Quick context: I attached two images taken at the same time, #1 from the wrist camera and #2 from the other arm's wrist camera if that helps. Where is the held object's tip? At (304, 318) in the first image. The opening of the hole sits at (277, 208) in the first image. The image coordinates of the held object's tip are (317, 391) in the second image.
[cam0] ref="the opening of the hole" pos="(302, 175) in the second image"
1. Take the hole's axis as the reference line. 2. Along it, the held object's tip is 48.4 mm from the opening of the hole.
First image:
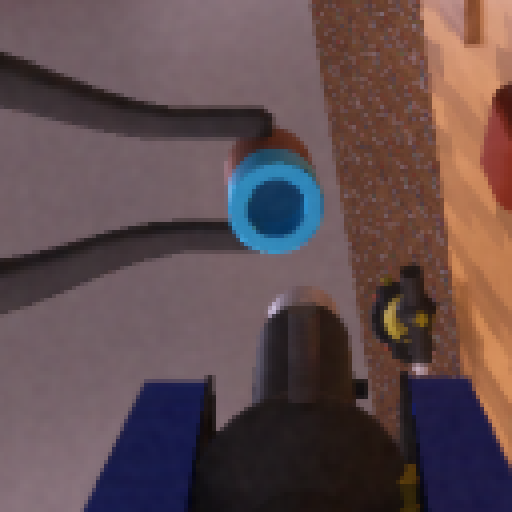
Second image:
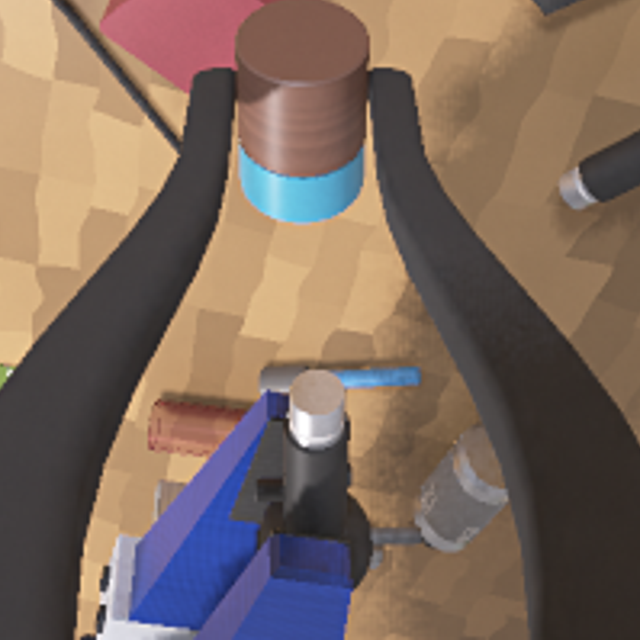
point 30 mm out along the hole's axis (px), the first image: (290, 277)
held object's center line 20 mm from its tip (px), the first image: (303, 402)
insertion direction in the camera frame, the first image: [-0.15, -0.17, 0.97]
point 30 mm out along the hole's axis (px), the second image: (302, 318)
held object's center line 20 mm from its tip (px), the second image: (316, 475)
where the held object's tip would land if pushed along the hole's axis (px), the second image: (319, 174)
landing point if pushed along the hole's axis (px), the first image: (278, 195)
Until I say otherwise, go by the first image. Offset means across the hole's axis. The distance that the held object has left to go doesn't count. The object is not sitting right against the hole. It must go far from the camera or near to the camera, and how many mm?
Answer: Far from the camera, by 2 mm.
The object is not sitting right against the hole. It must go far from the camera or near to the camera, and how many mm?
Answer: Far from the camera, by 2 mm.
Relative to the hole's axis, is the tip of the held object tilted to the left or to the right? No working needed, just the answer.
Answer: right
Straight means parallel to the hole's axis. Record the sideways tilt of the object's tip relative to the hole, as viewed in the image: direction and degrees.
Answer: Right, 6°
